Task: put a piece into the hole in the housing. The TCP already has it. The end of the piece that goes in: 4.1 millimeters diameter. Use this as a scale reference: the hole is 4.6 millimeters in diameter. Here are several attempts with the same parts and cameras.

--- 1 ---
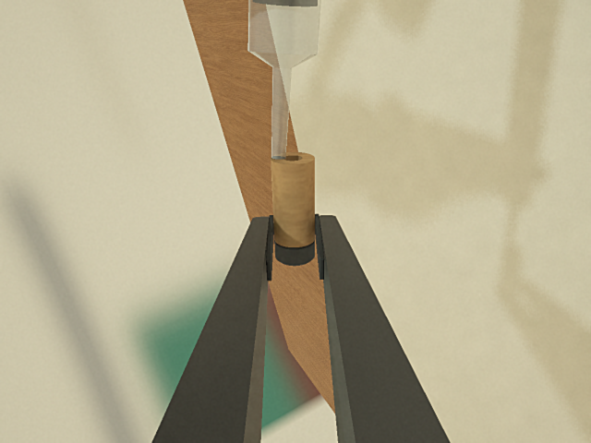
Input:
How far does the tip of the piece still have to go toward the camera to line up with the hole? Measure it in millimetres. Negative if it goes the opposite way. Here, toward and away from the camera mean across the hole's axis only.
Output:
0
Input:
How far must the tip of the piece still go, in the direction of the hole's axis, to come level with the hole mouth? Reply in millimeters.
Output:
0 mm

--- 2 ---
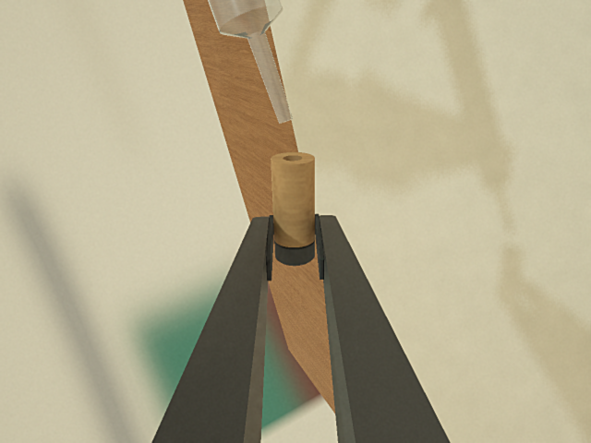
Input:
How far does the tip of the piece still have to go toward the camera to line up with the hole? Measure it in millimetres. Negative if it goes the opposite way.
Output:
1
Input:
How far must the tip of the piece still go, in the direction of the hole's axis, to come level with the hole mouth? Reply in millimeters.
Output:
8 mm

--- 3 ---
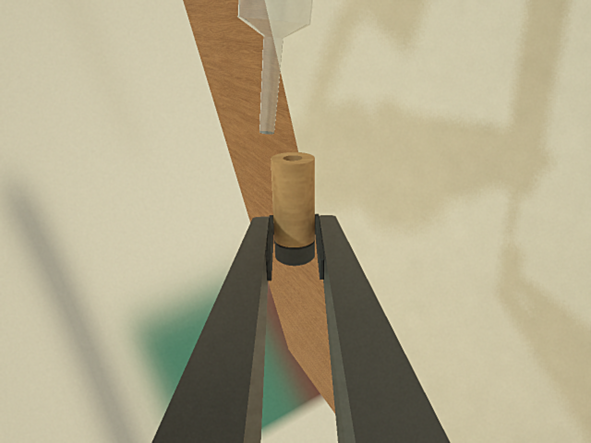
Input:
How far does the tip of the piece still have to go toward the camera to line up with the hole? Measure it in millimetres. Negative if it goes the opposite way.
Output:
-2
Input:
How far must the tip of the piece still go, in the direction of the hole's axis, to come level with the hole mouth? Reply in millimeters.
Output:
6 mm

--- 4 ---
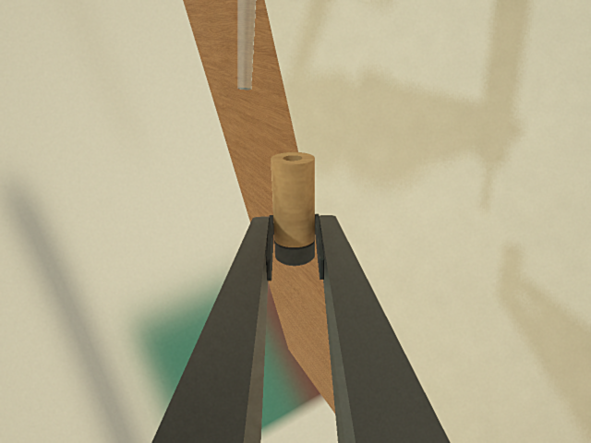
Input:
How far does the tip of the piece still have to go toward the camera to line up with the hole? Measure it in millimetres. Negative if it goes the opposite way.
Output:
12
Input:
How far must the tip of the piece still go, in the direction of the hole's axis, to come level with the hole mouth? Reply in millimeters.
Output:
14 mm

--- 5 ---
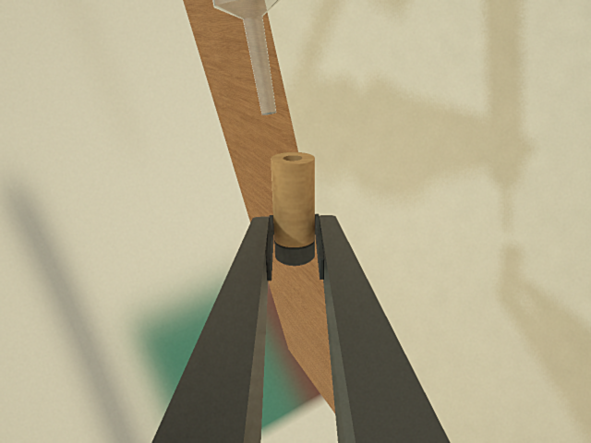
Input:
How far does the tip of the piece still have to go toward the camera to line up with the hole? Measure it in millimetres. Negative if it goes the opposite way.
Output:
0
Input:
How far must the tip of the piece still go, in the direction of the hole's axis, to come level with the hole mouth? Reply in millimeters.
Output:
10 mm

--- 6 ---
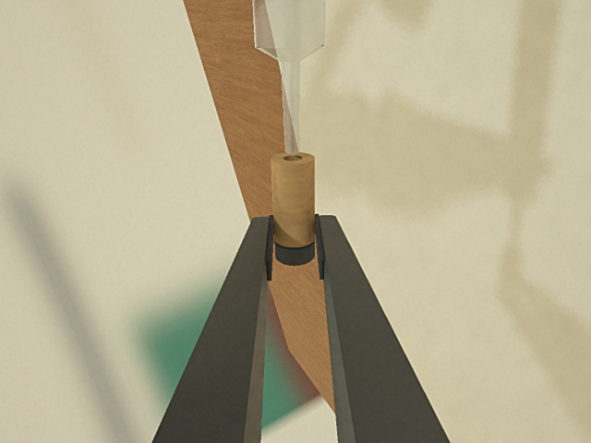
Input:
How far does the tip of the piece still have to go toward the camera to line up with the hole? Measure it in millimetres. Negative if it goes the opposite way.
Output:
0
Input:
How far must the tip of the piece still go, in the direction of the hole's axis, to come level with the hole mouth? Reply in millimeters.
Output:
1 mm

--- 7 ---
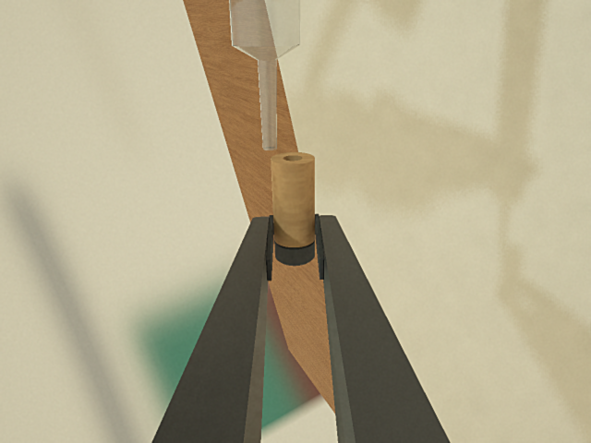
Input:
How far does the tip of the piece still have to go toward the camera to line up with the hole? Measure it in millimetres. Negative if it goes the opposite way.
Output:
2
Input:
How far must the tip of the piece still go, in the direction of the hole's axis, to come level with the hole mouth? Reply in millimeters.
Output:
2 mm
